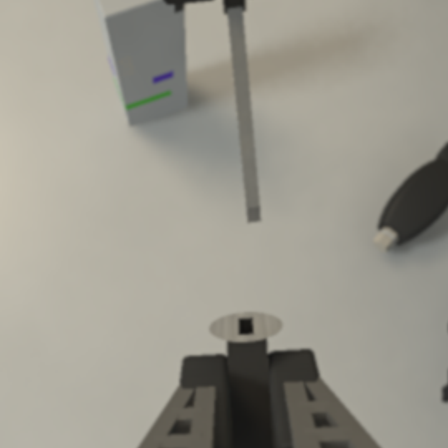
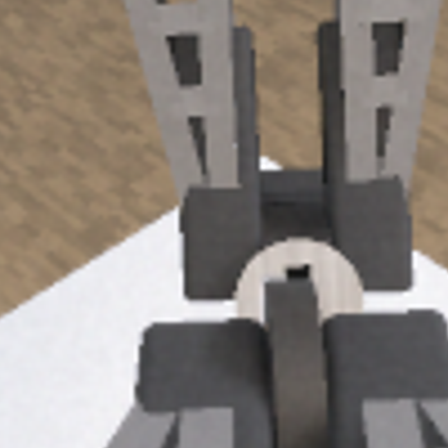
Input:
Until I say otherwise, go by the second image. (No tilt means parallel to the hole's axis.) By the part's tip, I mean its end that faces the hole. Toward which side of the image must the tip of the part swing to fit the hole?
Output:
Right
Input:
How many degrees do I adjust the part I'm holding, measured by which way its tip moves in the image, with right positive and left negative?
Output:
2°
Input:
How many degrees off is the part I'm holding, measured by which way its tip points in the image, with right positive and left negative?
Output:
-2°
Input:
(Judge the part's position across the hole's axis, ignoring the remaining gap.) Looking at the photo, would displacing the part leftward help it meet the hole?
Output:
No
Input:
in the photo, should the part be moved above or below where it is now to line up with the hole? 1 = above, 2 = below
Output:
2
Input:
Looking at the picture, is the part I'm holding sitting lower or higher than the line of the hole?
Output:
higher
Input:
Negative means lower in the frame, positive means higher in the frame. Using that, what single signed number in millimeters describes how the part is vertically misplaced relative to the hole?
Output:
+3.2 mm
